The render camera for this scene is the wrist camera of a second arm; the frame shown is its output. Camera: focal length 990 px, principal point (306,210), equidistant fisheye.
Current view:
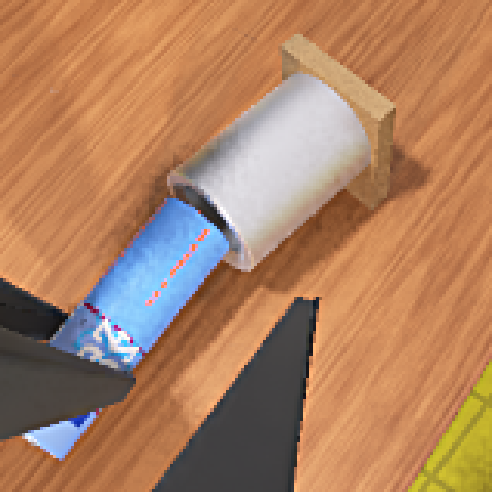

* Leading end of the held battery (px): (198,222)
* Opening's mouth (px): (208,223)
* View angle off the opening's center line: 74°
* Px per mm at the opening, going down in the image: 3.8
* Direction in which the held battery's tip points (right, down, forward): [0.59, -0.75, 0.30]
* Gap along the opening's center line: 1.8 mm
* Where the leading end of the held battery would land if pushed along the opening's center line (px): (203,218)
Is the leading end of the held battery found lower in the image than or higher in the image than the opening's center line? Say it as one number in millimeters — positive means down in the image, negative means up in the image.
-1.8
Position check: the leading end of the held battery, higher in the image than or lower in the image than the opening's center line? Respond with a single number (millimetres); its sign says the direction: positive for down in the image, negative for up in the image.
-1.8
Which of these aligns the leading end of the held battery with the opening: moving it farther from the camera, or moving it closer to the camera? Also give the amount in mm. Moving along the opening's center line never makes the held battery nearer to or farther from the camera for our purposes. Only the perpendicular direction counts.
Unclear from this view: probably between 5.0 mm closer and 8.0 mm farther. A closer look or another angle would help.
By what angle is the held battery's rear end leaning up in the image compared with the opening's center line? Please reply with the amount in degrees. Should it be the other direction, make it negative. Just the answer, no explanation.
-10
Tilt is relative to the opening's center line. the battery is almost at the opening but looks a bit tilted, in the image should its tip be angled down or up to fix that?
its tip should be angled down.
